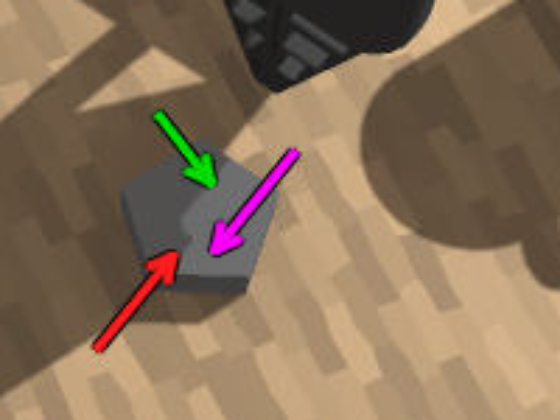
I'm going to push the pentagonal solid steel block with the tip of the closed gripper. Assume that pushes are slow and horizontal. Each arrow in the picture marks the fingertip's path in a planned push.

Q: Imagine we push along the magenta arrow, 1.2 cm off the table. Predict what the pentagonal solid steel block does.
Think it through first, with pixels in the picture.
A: The push goes from [293, 153] to [215, 250].
In the picture, it goes mostly down.
The center of mass is at [198, 222]. Projected to the push's height, it's at [199, 217].
The push's line passes right of the center of mass.
Pushing down, right of the center of mass, turns it clockwise.
Answer: It slides, and turns clockwise by about 30° (seen from above).
